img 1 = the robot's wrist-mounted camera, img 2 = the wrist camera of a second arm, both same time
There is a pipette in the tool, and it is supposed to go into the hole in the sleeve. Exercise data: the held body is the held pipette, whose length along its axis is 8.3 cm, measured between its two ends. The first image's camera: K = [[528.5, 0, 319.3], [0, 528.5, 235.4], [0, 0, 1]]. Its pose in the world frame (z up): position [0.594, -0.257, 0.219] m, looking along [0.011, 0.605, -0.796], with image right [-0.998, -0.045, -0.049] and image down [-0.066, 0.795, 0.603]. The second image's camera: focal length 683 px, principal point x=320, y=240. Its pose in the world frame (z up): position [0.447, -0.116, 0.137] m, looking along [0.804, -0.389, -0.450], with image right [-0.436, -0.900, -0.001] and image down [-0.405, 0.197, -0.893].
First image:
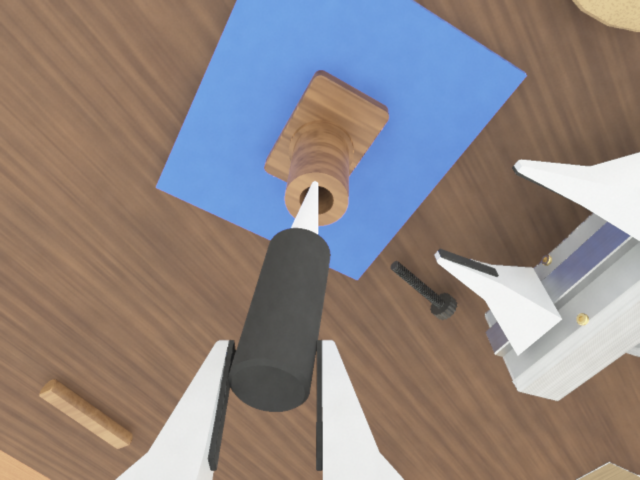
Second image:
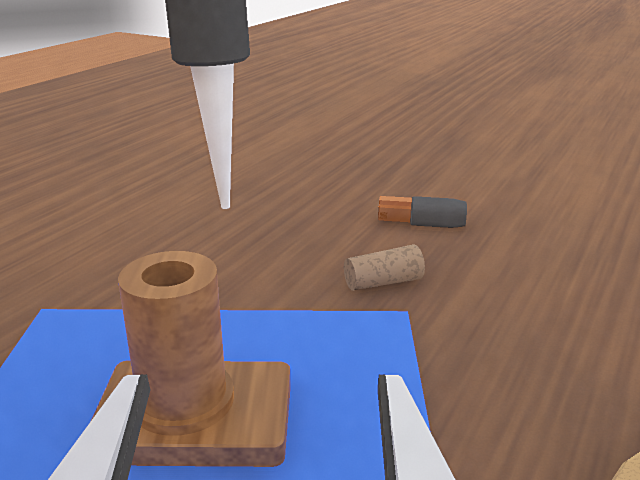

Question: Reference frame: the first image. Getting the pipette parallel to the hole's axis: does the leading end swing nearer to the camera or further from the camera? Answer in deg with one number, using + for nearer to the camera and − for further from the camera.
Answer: -0.5
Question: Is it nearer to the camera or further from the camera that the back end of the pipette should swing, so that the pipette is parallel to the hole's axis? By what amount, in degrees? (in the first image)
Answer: 0.5° nearer
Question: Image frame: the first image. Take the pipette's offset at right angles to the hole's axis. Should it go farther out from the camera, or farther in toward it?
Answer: Farther out from the camera, 16.2 mm.
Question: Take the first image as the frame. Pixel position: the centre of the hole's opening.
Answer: x=316, y=200
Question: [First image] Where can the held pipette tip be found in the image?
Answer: x=315, y=184
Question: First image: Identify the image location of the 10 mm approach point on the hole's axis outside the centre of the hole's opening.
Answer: x=315, y=215
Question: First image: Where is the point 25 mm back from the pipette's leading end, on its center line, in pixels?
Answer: x=305, y=227
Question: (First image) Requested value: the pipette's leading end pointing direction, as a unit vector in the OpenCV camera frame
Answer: [0.11, -0.60, 0.79]
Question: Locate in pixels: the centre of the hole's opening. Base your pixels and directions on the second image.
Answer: x=168, y=273
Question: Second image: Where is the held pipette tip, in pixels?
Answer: x=225, y=207
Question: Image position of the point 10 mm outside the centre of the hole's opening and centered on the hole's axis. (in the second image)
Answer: x=163, y=237
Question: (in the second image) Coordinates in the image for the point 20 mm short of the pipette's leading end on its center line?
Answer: x=218, y=129
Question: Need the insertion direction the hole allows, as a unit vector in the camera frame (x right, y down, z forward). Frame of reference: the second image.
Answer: [0.00, 0.89, 0.45]
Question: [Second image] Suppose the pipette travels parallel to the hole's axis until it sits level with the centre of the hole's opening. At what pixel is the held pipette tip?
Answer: x=229, y=259
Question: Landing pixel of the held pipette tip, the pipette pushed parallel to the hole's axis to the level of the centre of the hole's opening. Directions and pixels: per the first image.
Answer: x=317, y=162
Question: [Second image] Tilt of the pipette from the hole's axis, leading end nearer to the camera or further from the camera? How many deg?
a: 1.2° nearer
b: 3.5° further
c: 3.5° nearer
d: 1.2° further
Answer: c
